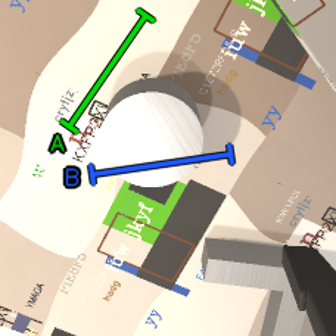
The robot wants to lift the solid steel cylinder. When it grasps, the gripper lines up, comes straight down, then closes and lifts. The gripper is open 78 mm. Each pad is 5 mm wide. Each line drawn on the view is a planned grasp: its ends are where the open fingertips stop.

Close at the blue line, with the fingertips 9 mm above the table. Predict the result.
It slips out as the fingers close.
